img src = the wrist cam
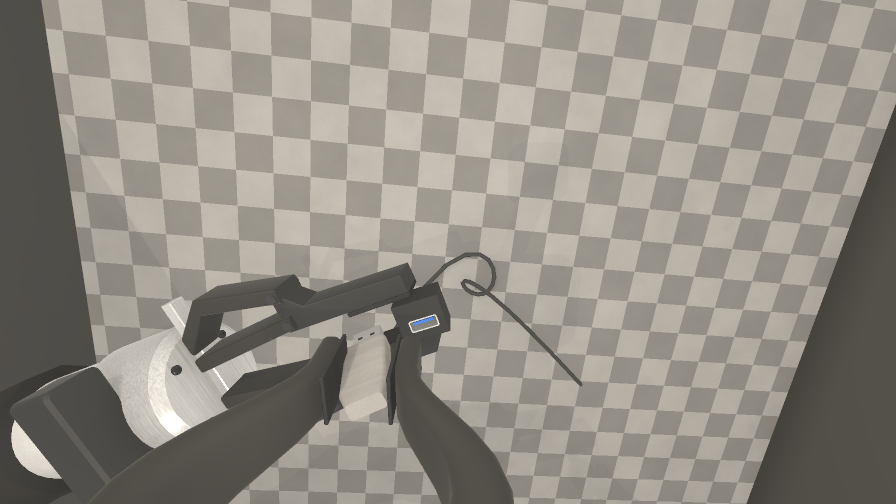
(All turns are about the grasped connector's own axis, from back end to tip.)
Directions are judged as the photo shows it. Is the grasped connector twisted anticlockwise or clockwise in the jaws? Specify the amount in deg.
19.1 degrees anticlockwise
